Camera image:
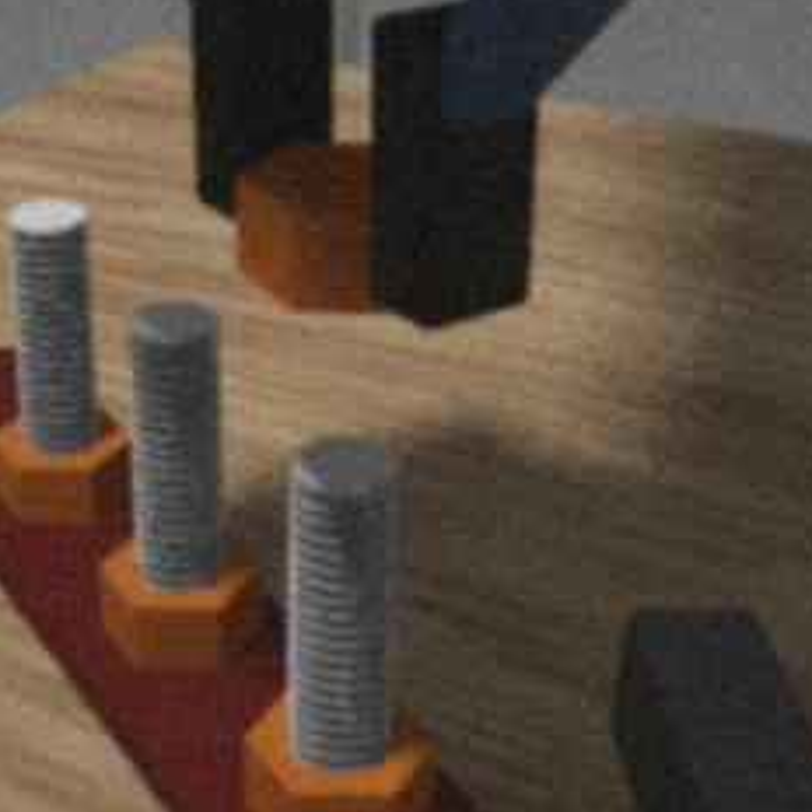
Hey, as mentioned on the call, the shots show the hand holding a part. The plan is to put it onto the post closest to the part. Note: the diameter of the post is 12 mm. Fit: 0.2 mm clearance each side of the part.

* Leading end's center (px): (347,272)
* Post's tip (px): (344,460)
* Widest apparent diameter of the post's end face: 107 px
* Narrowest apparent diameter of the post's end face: 54 px
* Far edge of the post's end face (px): (345,433)
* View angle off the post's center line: 60°
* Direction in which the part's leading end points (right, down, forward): [0.01, 0.90, 0.44]
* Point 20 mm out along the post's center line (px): (347,291)
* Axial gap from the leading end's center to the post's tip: 24 mm
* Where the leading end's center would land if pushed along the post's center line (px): (343,474)
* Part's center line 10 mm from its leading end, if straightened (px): (348,179)
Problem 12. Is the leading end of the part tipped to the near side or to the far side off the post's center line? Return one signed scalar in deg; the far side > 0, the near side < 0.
+1
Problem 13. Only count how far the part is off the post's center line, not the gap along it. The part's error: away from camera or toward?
Toward the camera.
